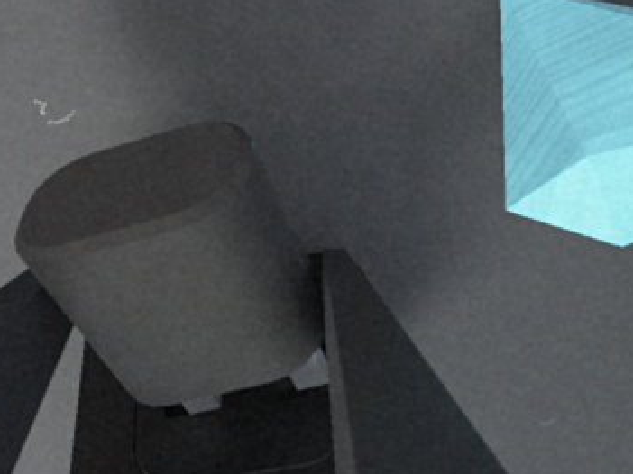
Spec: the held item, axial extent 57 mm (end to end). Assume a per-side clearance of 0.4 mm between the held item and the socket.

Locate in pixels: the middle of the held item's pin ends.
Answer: (259, 390)
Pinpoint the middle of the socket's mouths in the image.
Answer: (237, 396)
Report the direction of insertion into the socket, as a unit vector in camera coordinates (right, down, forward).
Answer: [0.01, 0.85, 0.53]
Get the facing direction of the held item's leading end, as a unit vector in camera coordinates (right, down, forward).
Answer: [0.32, 0.79, 0.52]
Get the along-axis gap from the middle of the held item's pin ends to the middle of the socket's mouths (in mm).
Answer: 5.5
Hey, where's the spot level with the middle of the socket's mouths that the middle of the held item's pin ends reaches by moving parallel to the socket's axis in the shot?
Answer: (260, 407)
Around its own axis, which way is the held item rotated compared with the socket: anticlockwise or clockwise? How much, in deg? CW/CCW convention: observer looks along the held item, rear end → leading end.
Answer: 8° clockwise
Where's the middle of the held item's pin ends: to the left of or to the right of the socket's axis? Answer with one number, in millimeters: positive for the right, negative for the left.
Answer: 4.4
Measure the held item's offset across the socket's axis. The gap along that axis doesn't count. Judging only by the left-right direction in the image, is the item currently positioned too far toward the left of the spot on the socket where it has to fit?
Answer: No
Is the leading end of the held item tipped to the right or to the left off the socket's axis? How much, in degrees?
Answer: 19° right
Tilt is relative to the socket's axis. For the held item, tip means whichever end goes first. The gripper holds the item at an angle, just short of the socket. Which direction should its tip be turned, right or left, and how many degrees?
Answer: Left, 19 degrees
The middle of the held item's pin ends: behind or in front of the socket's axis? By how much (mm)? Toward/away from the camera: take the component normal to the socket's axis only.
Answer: 2.9 mm in front
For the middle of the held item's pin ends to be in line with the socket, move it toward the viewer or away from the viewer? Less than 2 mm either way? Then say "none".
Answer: away
